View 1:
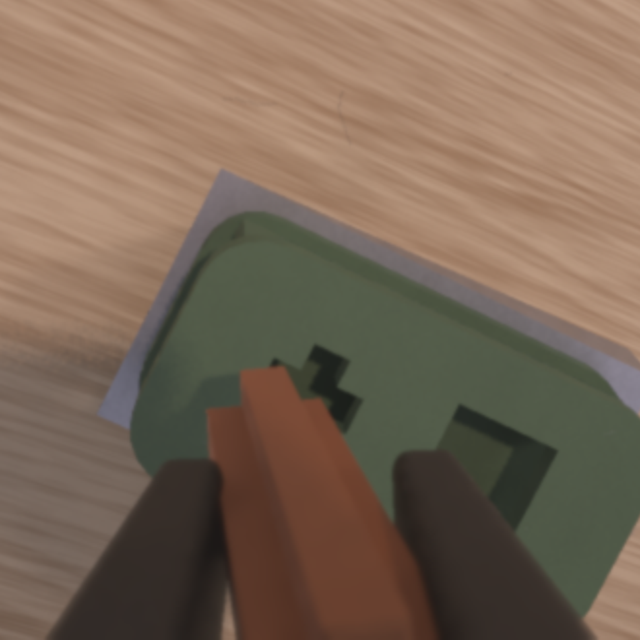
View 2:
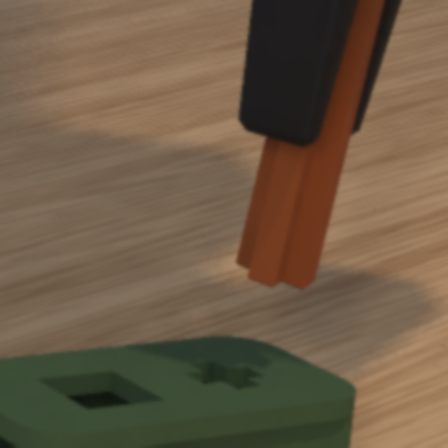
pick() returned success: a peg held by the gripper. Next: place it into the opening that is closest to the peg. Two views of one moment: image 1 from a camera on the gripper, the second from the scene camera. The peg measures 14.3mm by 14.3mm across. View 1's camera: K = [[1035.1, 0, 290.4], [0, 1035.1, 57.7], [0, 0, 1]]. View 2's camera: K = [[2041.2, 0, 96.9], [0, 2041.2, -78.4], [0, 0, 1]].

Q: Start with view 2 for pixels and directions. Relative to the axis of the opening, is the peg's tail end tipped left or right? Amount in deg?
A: 7 degrees right

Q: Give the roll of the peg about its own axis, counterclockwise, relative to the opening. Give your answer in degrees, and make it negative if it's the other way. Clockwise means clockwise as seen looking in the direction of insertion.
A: 29

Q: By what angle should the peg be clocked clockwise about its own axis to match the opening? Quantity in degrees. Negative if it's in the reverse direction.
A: 29

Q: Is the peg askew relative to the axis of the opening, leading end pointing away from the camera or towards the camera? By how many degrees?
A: 7 degrees away

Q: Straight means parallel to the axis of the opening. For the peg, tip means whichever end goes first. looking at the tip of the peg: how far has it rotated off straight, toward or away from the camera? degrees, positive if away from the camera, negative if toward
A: +7°

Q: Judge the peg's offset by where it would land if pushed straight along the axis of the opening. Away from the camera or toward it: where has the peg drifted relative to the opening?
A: Away from it
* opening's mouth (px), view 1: (309, 396)
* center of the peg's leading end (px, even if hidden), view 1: (264, 425)
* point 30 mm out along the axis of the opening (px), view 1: (331, 503)
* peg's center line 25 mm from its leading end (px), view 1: (289, 495)
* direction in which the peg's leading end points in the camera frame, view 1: [-0.12, 0.06, 0.99]
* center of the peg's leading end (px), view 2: (274, 274)
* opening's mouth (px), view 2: (225, 374)
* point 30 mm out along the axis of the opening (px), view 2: (242, 219)
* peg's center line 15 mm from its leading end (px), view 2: (292, 201)
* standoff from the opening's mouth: 19.1 mm
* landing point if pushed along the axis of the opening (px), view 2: (263, 372)
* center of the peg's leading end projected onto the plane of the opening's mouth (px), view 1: (259, 366)
